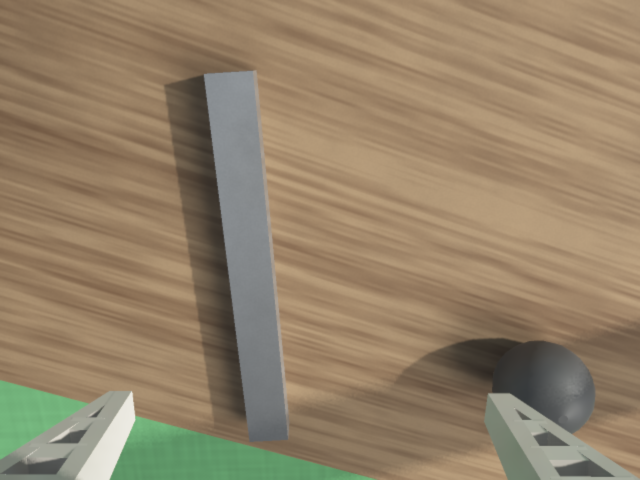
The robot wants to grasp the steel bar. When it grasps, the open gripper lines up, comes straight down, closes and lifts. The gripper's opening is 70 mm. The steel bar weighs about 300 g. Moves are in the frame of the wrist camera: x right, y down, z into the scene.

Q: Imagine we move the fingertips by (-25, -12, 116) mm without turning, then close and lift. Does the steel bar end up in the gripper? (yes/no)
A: no
